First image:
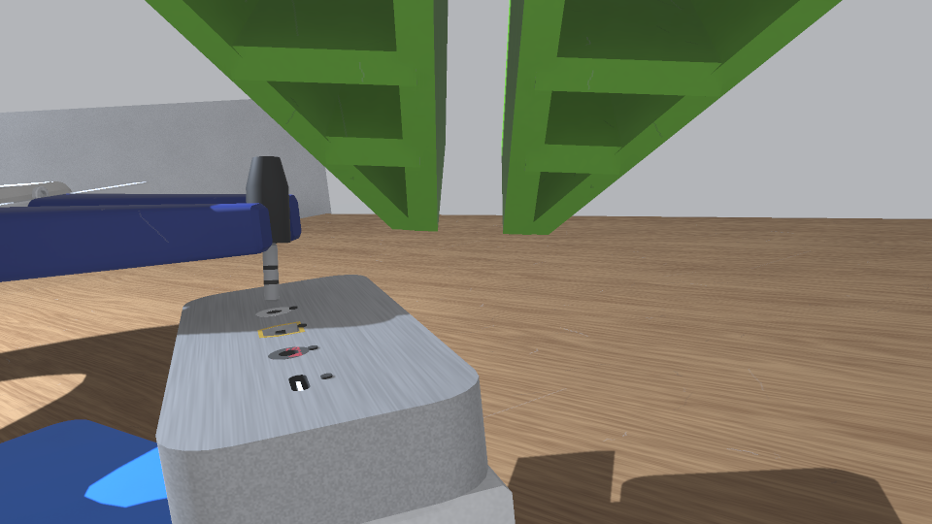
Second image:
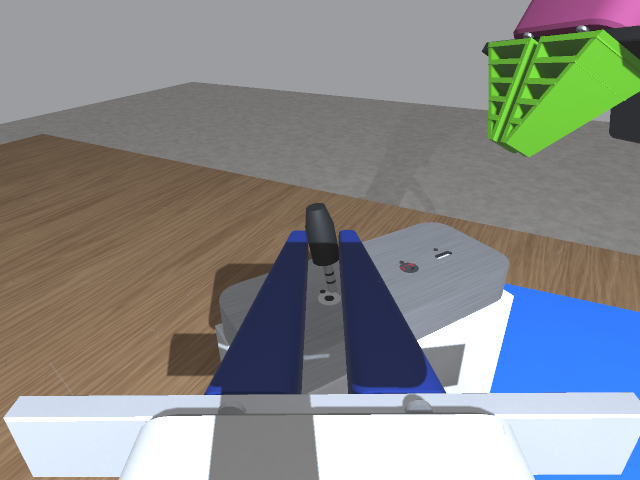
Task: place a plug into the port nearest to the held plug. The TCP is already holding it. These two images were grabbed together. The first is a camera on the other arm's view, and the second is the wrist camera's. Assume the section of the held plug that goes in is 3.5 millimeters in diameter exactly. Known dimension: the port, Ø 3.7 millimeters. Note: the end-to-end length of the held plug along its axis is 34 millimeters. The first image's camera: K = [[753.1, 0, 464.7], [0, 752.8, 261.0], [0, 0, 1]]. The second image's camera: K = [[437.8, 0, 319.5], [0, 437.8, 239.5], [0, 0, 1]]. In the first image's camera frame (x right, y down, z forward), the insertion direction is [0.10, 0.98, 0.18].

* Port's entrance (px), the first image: [274, 311]
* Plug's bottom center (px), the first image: [272, 301]
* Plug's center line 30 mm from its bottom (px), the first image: [266, 176]
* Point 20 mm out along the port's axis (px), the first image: [261, 230]
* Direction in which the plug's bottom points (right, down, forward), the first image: [0.04, 1.00, 0.02]
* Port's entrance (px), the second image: [329, 298]
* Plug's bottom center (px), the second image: [333, 290]
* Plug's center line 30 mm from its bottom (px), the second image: [317, 218]
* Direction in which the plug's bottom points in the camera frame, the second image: [0.18, 0.87, 0.46]
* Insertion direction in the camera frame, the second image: [0.01, 0.87, 0.49]
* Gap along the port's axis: 3 mm
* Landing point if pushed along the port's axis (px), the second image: [332, 297]
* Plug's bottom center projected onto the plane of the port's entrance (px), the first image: [273, 313]
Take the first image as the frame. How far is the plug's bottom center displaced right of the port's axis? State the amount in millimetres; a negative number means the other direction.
0
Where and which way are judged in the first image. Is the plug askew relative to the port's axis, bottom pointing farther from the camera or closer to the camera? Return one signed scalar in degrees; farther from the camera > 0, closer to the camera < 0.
-8
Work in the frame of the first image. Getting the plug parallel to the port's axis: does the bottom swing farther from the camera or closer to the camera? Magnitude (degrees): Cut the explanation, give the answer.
Farther, 8°
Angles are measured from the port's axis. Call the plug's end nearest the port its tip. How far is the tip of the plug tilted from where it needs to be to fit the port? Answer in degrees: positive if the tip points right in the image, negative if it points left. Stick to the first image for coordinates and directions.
-6°
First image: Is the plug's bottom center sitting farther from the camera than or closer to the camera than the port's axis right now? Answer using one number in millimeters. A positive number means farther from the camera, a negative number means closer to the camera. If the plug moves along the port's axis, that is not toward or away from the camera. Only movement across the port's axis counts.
-2
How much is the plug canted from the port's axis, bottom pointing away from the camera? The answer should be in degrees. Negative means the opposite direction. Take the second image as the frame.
-1
